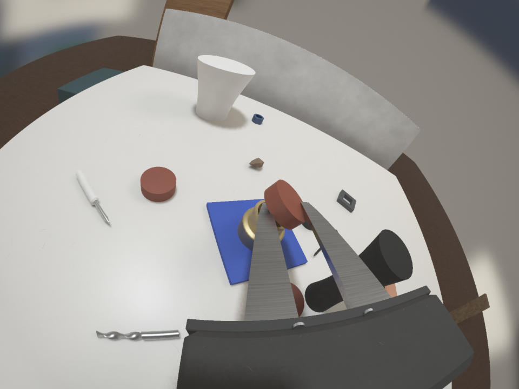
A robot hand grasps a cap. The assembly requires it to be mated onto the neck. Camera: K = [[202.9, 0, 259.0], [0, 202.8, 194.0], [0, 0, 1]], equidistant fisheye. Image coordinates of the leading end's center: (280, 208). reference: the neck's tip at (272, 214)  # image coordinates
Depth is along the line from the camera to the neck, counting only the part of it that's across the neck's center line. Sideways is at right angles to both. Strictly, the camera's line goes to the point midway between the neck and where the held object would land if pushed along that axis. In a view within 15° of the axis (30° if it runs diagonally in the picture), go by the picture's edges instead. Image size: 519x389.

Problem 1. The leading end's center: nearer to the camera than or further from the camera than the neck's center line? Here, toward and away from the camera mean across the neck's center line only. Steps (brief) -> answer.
Leading end at (280, 208), neck at (272, 214)
Gap along the axis ≈ 22.0 mm
Pushed straight on, it lands at (270, 221)
Its miss has a component of 6.9 px nearer to the camera
Scale that way ≈ 0.7 px/mm
Offset = 6.9 / 0.7 = 9.9 mm
=> nearer
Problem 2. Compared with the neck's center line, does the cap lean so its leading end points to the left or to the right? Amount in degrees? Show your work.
Leading end at (280, 208)
10 mm back along its center line: (288, 203)
If it were straight, that would be at (285, 202)
The difference has a component of 3.4 px to the right
At about 1.09 px/mm, that's 3.4 / 1.09 = 3.1 mm
Its back end leans asin(3.1 / 10) = 18° that way, so its leading end points to the left
=> 18 deg left
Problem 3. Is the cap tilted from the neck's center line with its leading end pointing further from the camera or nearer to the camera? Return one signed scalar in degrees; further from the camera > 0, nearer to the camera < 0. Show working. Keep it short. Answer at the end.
Leading end at (280, 208)
10 mm back along its center line: (288, 203)
If it were straight, that would be at (285, 202)
The difference has a component of 2.0 px further from the camera
At about 0.71 px/mm, that's 2.0 / 0.71 = 2.8 mm
Its back end leans asin(2.8 / 10) = 16° that way, so its leading end points nearer to the camera
=> -16
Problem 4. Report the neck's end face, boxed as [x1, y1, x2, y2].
[255, 199, 288, 229]
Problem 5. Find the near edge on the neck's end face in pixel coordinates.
(264, 225)
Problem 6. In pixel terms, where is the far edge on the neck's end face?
(279, 204)
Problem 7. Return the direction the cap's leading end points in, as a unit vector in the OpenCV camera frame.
[-0.72, 0.53, 0.45]
